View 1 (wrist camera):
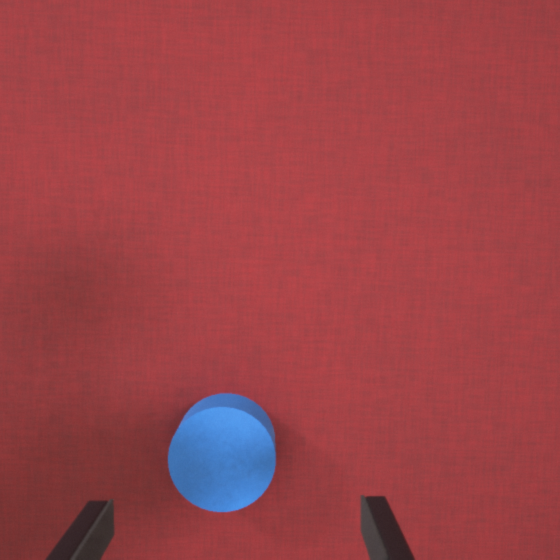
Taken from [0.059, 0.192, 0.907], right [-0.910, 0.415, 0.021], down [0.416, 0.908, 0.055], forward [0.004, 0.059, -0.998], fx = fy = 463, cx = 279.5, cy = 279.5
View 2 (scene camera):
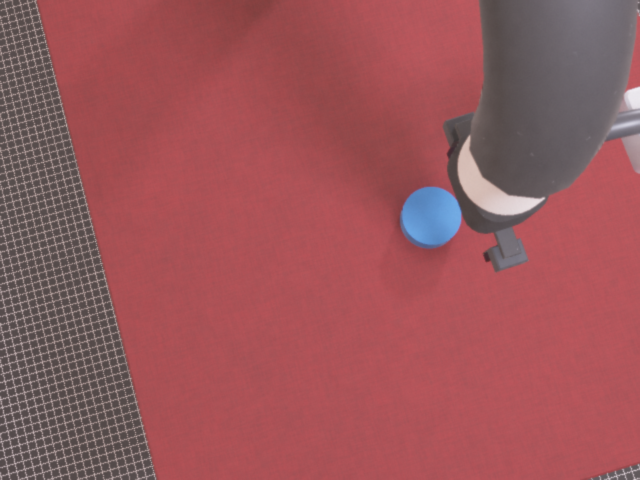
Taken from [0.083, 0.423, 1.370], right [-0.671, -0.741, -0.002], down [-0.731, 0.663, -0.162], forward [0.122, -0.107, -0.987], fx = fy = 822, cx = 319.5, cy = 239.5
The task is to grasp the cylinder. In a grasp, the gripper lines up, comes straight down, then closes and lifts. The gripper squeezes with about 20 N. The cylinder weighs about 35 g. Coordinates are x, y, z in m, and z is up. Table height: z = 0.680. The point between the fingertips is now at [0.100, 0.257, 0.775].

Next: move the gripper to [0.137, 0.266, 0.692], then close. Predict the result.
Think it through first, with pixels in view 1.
Open fingertips: [110, 465] and [263, 463]
Their height above the table: 0.012 m
Way in: a finger hits the cylinder at [263, 460].
Answer: A finger hits the cylinder on the way in.
